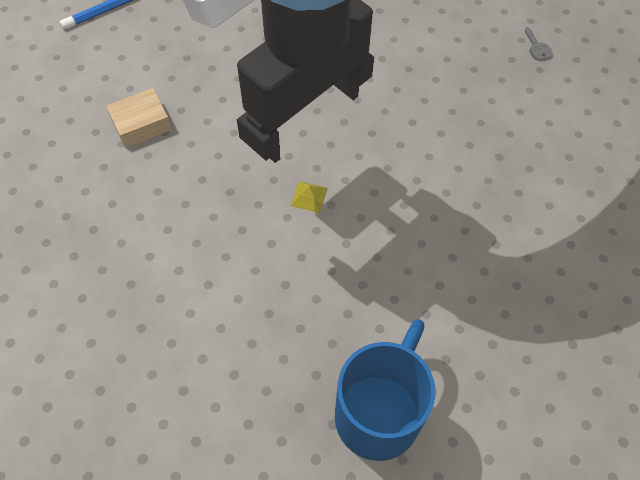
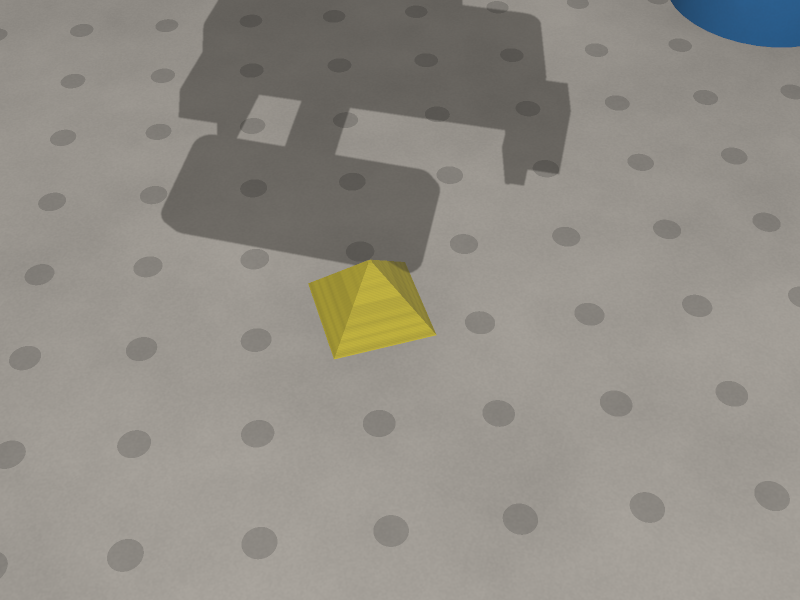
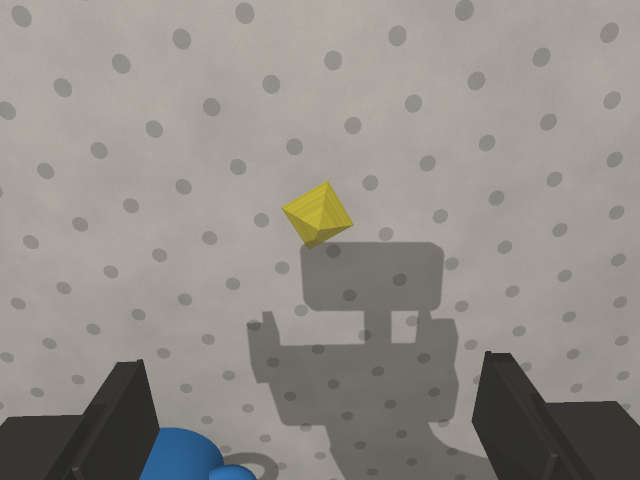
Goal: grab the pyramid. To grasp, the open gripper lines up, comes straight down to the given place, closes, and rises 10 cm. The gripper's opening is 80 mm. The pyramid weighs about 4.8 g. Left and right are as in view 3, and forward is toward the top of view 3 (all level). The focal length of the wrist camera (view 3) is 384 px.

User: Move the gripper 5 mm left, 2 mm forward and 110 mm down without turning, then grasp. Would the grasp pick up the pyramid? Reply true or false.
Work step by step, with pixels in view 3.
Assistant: Open fingertips: [223, 226] and [381, 223]
Their height above the table: 11 mm
Way in: clear.
The fingers overlap it by 7 mm from their tips.
They meet a corner or a slope.
That's too steep for friction to hold.
Answer: false

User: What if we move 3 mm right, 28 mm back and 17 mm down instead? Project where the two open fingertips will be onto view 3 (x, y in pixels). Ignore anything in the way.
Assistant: [197, 418] and [450, 412]

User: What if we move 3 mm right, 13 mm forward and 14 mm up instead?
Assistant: [128, 400] and [533, 389]

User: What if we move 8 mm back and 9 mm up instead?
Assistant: [143, 453] and [487, 444]

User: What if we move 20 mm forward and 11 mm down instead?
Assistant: [154, 299] and [471, 293]

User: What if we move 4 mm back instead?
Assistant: [155, 408] and [475, 400]

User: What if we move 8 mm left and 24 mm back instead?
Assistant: [136, 464] and [432, 455]

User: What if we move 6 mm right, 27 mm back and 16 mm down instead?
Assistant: [205, 420] and [461, 414]
